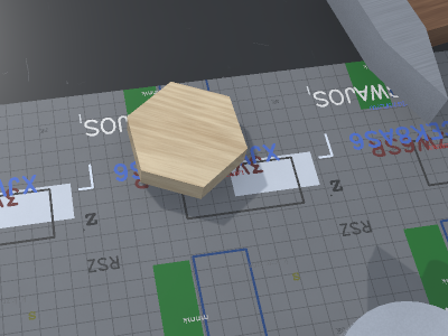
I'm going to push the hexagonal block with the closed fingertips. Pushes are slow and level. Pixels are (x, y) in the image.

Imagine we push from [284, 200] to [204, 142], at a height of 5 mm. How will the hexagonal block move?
It slides, and turns counterclockwise by about 20° (seen from above).
